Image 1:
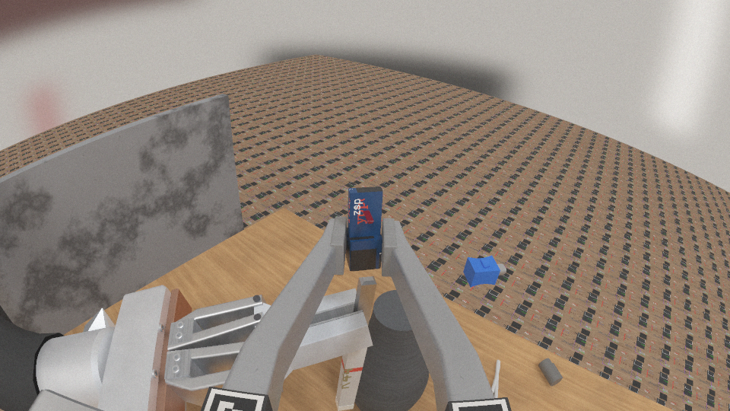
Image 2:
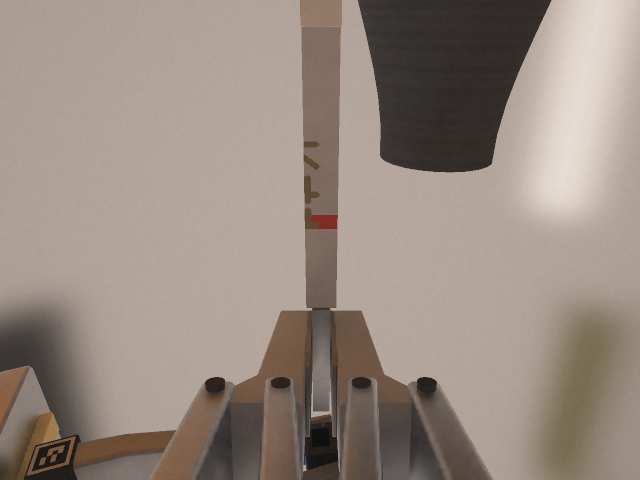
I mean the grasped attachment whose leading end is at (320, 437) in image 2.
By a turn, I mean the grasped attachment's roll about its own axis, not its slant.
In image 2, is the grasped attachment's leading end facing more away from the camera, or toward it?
Toward
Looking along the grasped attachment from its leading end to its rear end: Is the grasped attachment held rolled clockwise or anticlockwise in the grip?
Clockwise
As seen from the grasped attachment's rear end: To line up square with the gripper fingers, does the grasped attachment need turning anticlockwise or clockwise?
Clockwise
